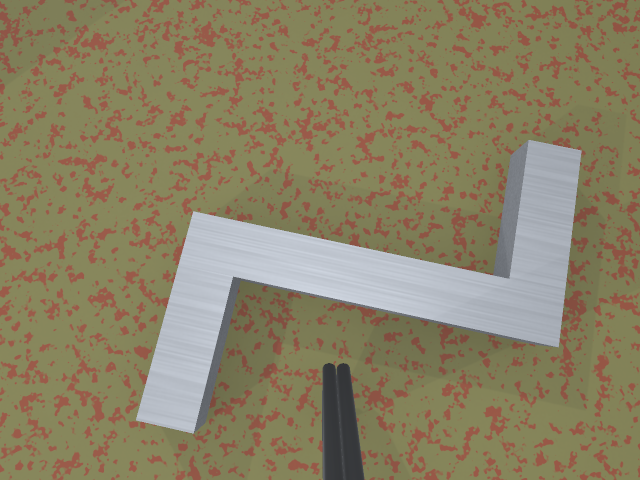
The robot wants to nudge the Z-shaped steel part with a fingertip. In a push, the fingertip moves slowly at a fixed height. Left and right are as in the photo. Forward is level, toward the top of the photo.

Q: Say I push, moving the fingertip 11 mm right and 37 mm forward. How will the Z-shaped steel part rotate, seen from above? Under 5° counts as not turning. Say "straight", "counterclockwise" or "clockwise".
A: straight

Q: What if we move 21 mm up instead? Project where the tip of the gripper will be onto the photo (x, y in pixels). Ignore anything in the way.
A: [339, 409]

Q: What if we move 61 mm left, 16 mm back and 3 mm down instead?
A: [99, 457]
